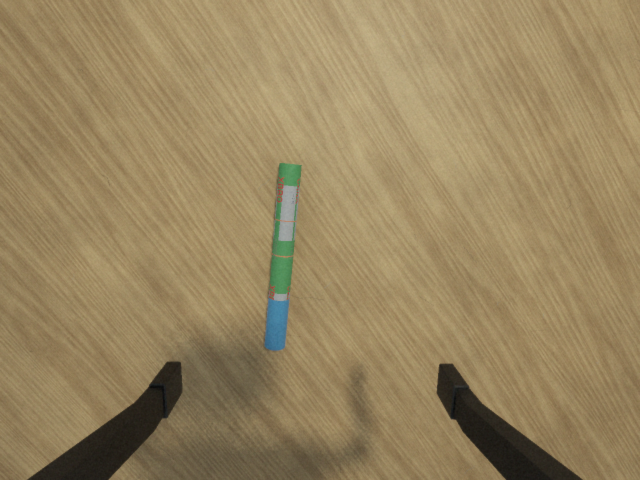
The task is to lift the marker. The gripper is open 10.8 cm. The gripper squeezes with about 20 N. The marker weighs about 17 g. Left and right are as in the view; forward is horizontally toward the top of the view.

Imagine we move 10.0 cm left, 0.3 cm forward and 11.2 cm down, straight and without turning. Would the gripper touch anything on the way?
No
